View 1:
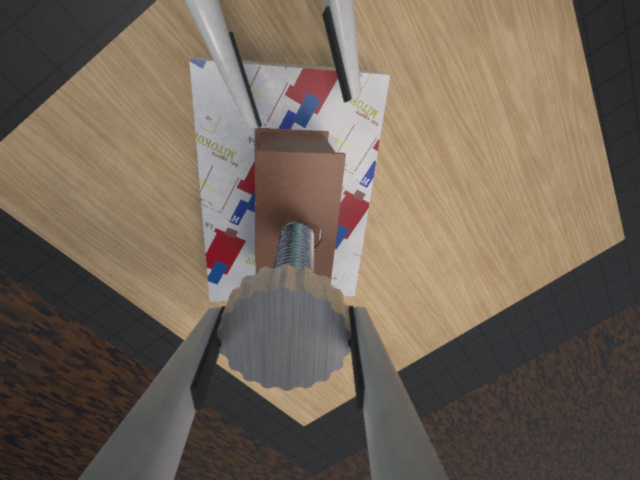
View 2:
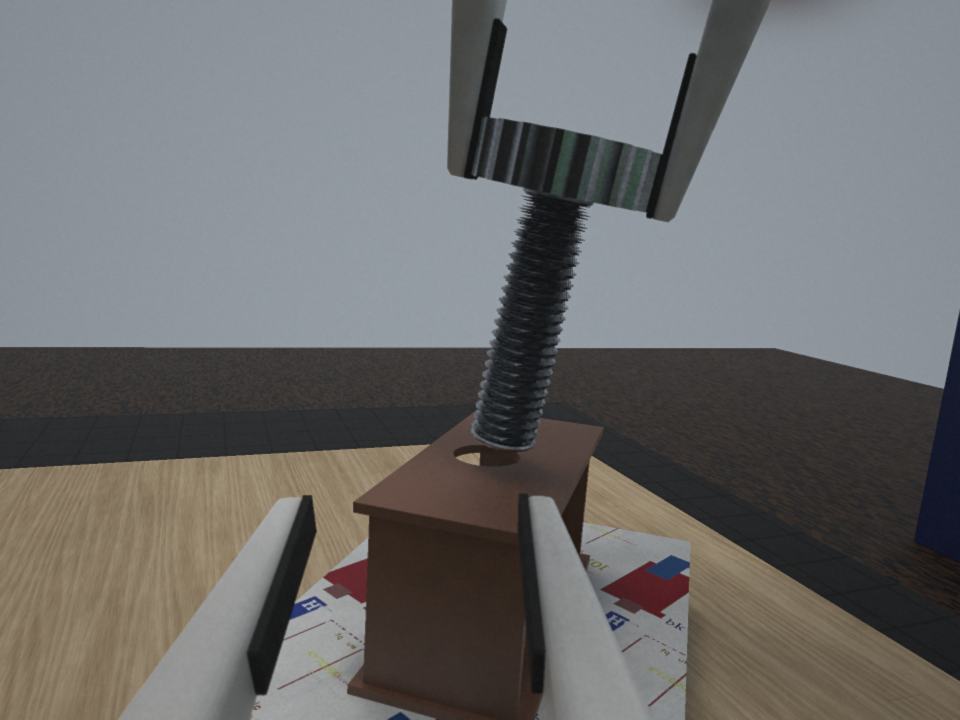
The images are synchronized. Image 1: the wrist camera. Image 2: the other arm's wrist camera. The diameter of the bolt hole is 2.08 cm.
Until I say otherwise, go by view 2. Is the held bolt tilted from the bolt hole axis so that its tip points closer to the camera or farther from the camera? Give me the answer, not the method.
farther
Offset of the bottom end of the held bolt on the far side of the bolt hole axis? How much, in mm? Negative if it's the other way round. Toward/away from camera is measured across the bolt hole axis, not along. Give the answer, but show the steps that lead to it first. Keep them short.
View 2: tip at x=502, y=438, bolt hole at x=486, y=455
View 1: tip at x=297, y=236, bolt hole at x=304, y=237
Let g be the gap along the axis, d the offset away from view 2's camera, and s the offset to the right in view 2
s ≈ 4.3 mm
In view 2 it looks 5.1 mm out along the axis: 0.95 g + 0.31 d = 5.1
In view 1 it looks -1.7 mm out along the axis: 0.5 g + 0.86 d - 0.02 s = -1.7
Solving: g = 7.4 mm, d = -6.2 mm
=> -6.2
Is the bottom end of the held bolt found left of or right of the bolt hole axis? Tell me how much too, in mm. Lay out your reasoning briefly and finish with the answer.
Tip at x=502, y=438, bolt hole at x=486, y=455
Gap along the axis ≈ 7.5 mm
Pushed straight in, it lands at x=500, y=462
Its miss has a component of 14.1 px right
Scale that way ≈ 3.29 px/mm
Offset = 14.1 / 3.29 = 4.3 mm
=> 4.3 mm right
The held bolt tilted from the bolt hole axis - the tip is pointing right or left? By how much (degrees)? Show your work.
Tip at x=502, y=438
50 mm back along its center line: x=540, y=274
If it were straight, that would be at x=514, y=269
The difference has a component of 25.2 px right
At about 3.57 px/mm, that's 25.2 / 3.57 = 7.1 mm
Its rear end leans asin(7.1 / 50) = 8° that way, so its tip points left
=> 8 degrees left
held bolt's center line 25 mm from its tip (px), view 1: x=294, y=257
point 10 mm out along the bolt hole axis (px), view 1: x=307, y=245
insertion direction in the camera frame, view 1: [-0.16, -0.49, 0.86]
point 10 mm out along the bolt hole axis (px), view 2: x=489, y=423
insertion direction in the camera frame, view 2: [-0.06, 0.98, 0.19]
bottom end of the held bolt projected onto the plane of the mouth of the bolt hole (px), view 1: x=295, y=230
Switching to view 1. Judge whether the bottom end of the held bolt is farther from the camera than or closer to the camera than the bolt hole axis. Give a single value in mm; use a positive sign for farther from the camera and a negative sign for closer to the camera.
-6.3
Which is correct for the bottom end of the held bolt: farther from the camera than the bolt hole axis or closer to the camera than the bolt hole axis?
closer
